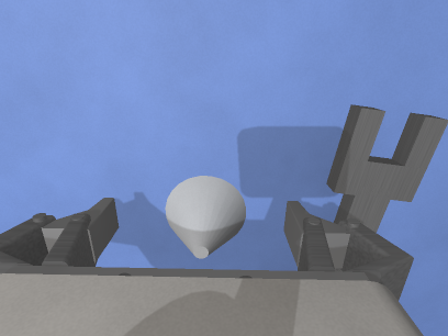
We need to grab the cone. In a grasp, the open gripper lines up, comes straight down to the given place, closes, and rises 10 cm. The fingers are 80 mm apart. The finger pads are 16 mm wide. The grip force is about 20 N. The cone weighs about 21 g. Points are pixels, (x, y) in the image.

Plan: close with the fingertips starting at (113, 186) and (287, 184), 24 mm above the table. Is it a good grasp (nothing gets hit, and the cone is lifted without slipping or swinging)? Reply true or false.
false
